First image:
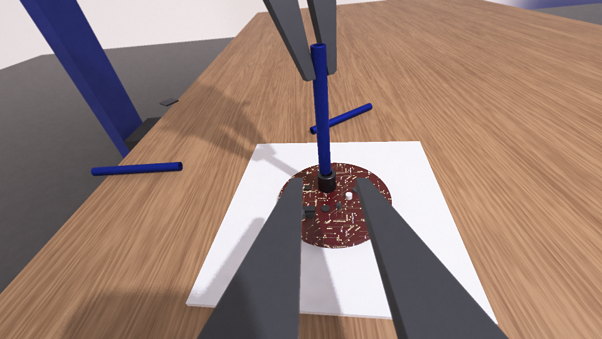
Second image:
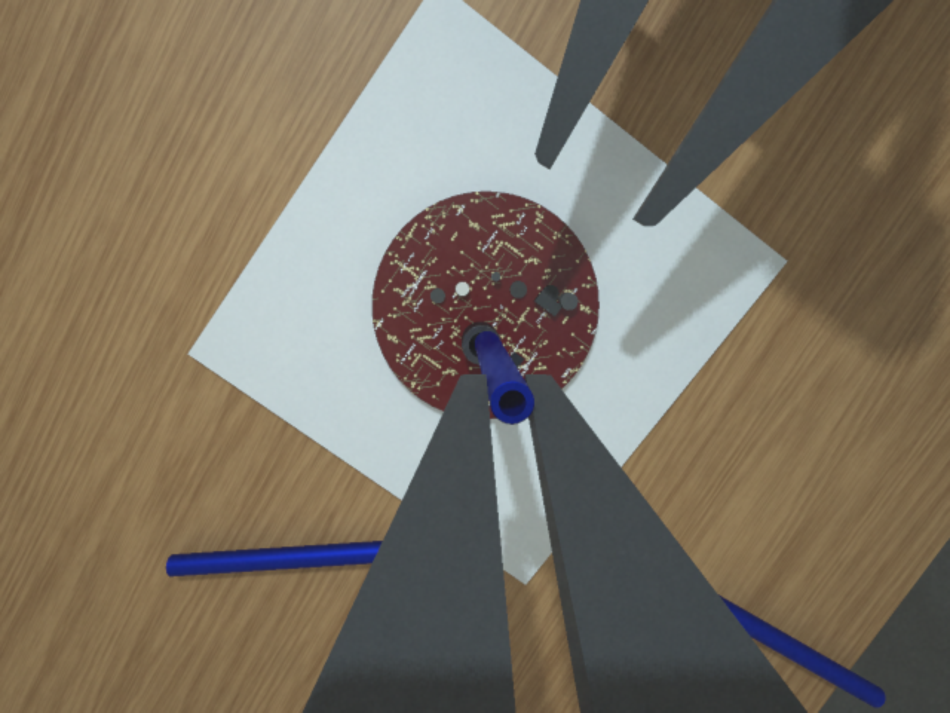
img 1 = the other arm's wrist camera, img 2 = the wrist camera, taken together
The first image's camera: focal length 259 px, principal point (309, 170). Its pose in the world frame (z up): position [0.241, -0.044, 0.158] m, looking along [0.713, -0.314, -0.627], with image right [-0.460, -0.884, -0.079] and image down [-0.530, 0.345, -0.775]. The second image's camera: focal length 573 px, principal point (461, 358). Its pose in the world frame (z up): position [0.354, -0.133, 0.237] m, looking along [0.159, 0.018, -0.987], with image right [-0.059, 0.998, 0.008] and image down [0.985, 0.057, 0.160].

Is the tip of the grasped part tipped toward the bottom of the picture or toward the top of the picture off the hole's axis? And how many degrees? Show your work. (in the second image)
Tip at (487, 343)
50 mm back along its center line: (497, 367)
If it were straight, that would be at (496, 367)
The difference has a component of 0.1 px toward the bottom of the picture
At about 3.48 px/mm, that's 0.1 / 3.48 = 0.0 mm
Its tail end leans asin(0.0 / 50) = 0° that way
Answer: 0°

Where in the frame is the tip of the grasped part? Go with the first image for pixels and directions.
(325, 170)

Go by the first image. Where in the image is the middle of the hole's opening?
(326, 172)

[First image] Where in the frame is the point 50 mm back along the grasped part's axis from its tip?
(321, 113)

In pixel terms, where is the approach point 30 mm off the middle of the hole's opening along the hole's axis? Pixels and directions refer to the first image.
(324, 141)

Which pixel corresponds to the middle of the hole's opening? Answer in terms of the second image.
(481, 345)

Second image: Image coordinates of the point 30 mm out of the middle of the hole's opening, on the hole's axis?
(485, 358)

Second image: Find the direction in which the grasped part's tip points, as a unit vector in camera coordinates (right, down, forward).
[-0.01, -0.16, 0.99]

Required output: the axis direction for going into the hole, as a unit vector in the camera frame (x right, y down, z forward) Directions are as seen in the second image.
[-0.01, -0.16, 0.99]

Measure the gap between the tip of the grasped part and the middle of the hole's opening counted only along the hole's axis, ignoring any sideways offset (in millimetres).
3.7 mm

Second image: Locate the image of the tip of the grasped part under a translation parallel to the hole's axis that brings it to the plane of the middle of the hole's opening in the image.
(486, 342)

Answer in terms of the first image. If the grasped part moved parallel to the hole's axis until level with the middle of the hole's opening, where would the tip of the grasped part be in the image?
(325, 174)
